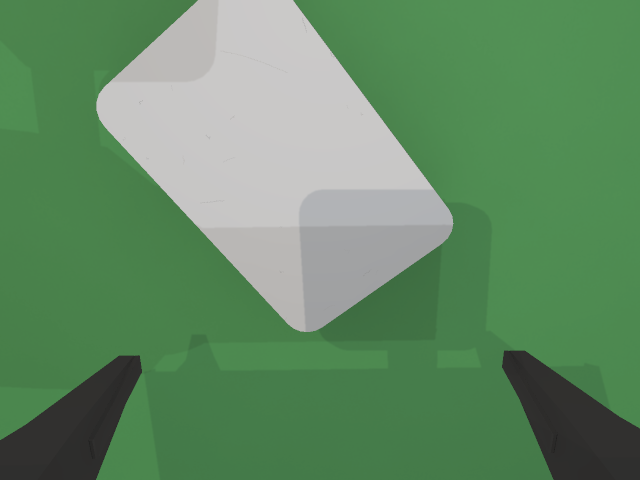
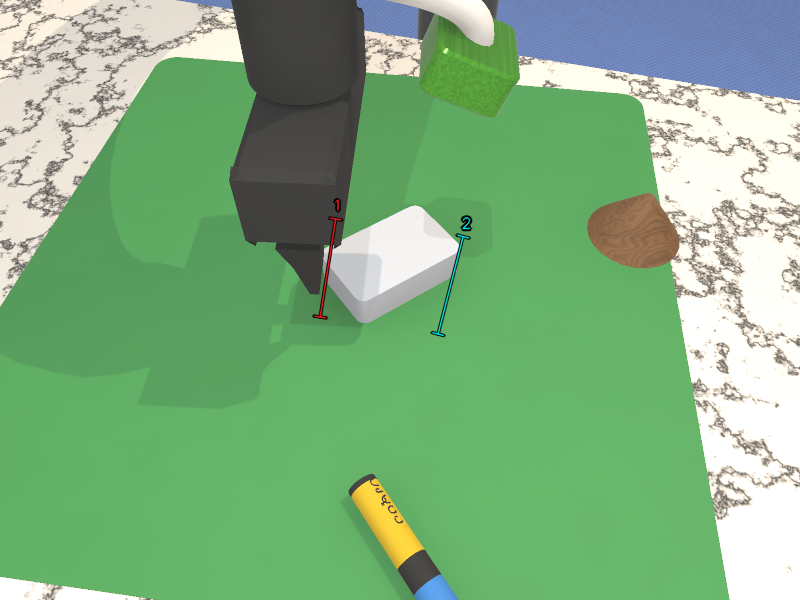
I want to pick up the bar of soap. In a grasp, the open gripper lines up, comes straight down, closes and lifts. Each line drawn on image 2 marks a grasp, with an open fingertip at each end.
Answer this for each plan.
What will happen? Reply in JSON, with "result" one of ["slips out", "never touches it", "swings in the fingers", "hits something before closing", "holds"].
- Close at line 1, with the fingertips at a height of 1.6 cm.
{"result": "slips out"}
